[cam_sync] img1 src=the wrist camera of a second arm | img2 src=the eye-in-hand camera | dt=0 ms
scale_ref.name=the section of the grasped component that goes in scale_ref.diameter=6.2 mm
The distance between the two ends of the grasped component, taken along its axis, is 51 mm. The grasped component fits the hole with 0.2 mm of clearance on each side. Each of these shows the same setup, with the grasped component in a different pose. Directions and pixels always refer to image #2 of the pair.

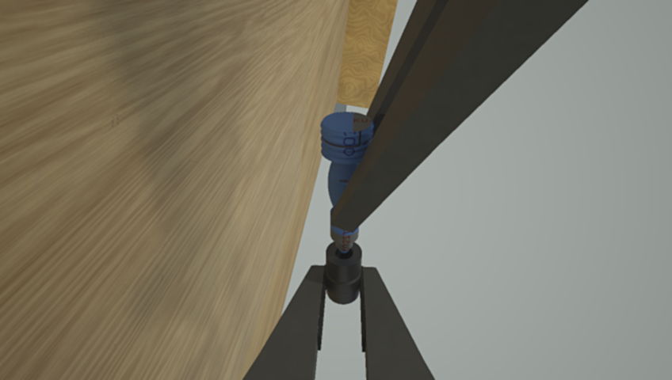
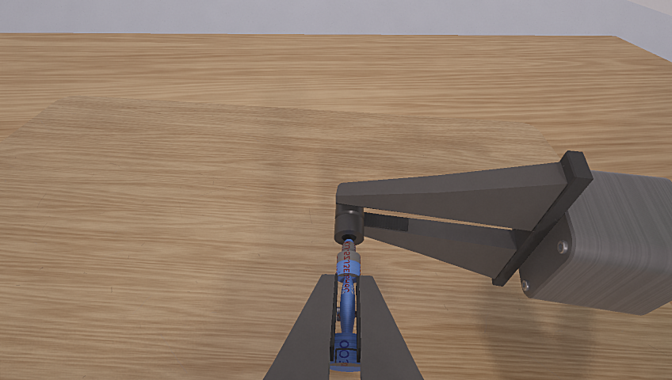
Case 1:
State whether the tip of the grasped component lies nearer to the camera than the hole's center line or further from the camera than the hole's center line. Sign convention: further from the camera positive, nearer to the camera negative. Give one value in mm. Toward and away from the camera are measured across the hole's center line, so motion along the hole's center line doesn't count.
0
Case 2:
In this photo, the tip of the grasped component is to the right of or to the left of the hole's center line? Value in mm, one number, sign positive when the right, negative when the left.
0
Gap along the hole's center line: 1 mm

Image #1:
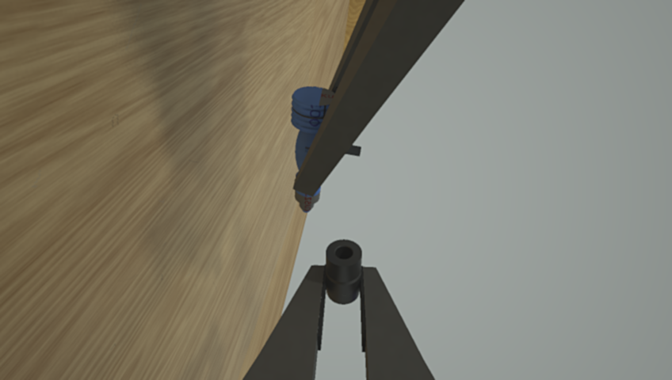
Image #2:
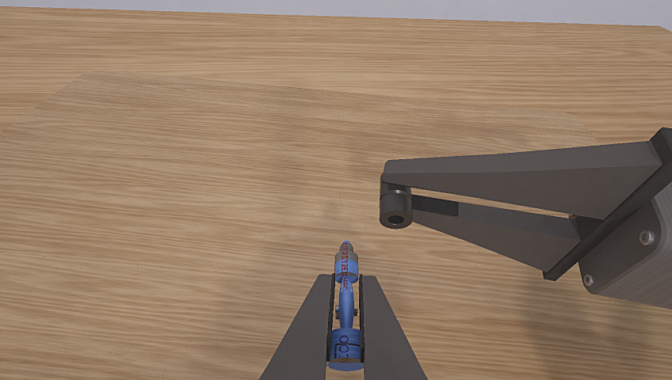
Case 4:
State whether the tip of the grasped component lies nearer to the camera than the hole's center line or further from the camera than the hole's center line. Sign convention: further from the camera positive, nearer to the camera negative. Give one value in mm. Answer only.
16
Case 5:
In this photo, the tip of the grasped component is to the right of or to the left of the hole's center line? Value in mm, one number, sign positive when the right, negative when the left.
-21
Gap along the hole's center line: 3 mm

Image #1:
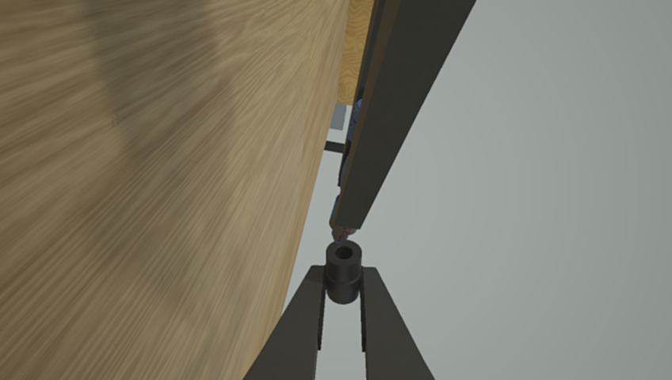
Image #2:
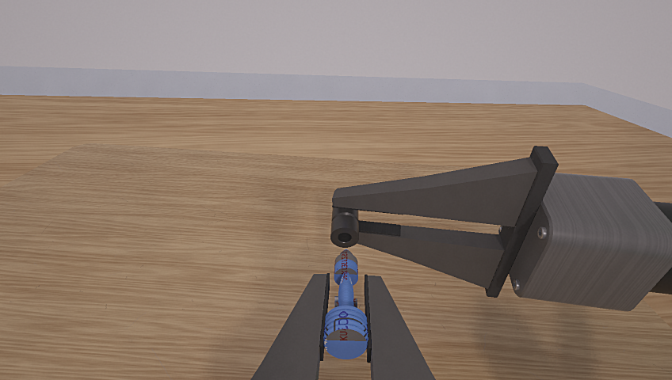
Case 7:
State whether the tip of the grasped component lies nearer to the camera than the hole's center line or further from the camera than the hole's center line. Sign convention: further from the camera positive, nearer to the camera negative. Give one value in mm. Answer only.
2
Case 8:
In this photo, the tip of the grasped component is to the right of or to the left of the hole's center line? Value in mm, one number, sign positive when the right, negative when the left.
1
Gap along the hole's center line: 7 mm

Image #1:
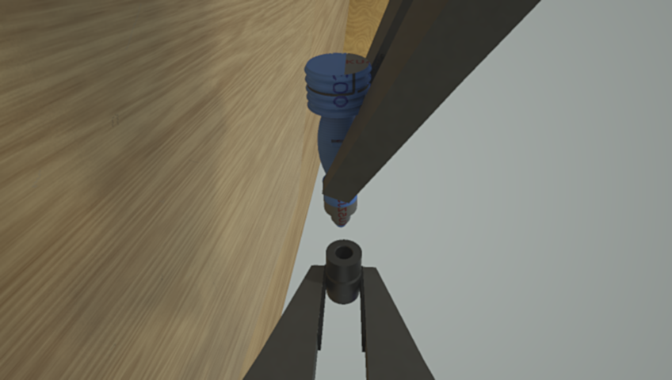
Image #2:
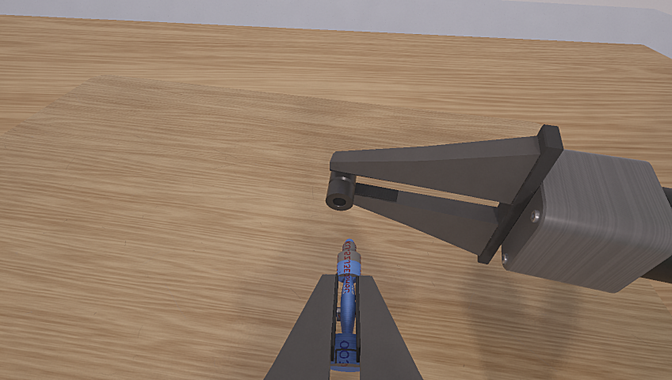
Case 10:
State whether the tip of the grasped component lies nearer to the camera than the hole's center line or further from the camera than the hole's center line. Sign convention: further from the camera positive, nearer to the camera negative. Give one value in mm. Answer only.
1
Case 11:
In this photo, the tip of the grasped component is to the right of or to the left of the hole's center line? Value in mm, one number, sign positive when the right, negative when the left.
7
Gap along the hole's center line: 20 mm

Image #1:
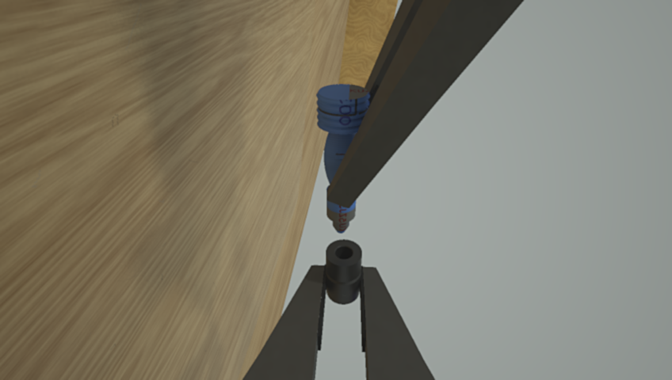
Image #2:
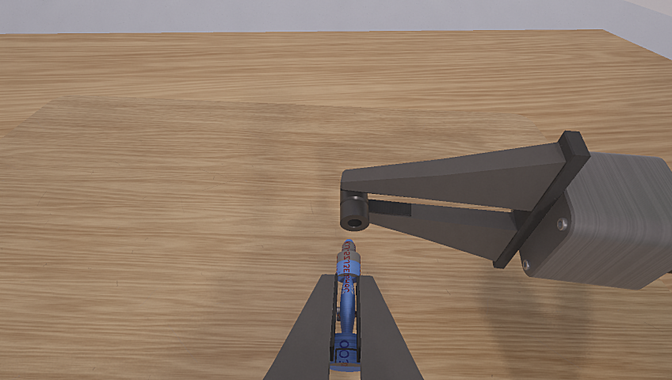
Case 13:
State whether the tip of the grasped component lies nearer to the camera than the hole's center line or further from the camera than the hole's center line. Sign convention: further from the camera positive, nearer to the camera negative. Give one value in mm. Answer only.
1
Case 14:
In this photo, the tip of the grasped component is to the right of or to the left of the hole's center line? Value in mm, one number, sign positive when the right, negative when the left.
-3
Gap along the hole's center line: 8 mm

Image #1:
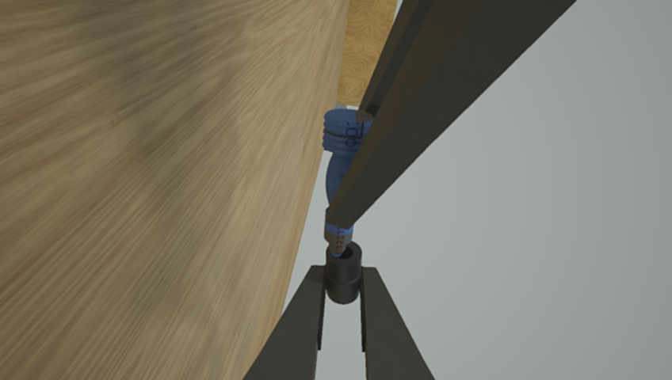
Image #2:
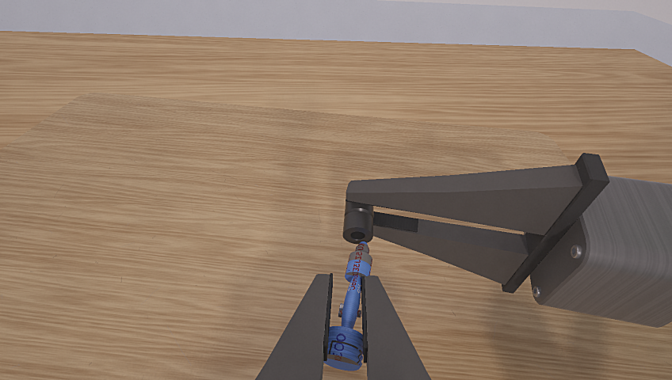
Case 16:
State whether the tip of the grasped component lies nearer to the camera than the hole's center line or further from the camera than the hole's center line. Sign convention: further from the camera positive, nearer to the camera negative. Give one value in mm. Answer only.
3
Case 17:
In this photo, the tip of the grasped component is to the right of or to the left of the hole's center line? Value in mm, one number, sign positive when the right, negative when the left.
3
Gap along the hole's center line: 2 mm
